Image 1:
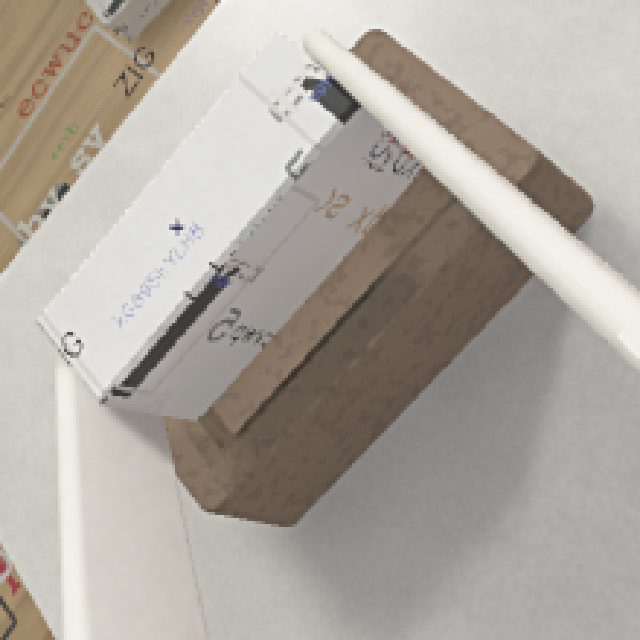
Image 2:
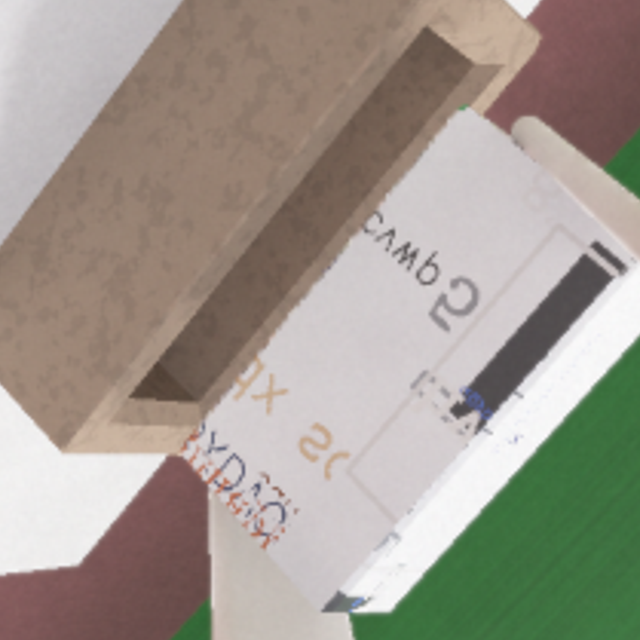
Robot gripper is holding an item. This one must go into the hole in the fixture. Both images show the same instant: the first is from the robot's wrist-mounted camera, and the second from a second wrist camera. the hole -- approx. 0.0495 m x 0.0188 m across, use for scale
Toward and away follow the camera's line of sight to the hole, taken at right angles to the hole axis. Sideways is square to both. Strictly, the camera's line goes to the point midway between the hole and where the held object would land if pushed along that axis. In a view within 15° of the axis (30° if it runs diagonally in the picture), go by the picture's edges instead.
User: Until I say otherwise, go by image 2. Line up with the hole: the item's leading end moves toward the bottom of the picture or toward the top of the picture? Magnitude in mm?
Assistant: 1.6 mm up

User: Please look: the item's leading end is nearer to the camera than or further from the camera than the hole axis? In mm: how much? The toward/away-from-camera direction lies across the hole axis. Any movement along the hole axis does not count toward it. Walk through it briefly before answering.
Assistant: Image 2: leading end at (344, 292), hole at (310, 240)
Image 1: leading end at (277, 256), hole at (291, 267)
Let g be the gap along the axis, d the offset away from image 2's camera, and s the offset downward in image 2
s ≈ 1.6 mm
In image 2 it looks 6.3 mm out along the axis: 0.92 g + 0.38 d = 6.3
In image 1 it looks 2.1 mm out along the axis: 0.54 g + 0.74 d - 0.39 s = 2.1
Solving: g = 7.6 mm, d = -1.9 mm
=> 1.9 mm nearer

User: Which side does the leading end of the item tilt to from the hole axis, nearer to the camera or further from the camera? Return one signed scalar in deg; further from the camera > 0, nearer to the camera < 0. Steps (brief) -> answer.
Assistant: If it were straight, the item would be seen about 70° from end-on
It's seen about 64° from end-on
Its back end leans 70 - 64 = 6° nearer to the camera, so its leading end points further from the camera
=> 6
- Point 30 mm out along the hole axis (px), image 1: (162, 205)
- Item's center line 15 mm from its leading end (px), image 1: (222, 233)
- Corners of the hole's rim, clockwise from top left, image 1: (370, 86), (467, 167), (212, 447), (139, 353)
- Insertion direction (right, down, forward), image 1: [0.65, 0.28, 0.70]
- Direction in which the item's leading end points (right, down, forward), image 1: [0.60, 0.21, 0.77]
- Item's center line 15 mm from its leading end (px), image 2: (443, 388)
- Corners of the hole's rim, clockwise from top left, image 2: (432, 30), (488, 74), (209, 414), (127, 410)
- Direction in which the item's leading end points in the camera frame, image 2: [-0.59, -0.64, 0.49]
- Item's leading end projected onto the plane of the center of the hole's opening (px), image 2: (295, 246)
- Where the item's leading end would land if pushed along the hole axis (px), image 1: (306, 270)

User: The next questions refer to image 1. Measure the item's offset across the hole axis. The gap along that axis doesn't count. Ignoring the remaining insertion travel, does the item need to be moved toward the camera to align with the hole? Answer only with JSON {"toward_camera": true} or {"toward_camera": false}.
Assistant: {"toward_camera": false}
